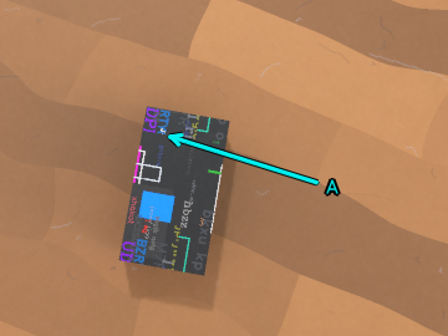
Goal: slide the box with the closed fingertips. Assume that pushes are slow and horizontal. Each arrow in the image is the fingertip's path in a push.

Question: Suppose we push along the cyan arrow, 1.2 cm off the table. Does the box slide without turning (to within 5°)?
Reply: No
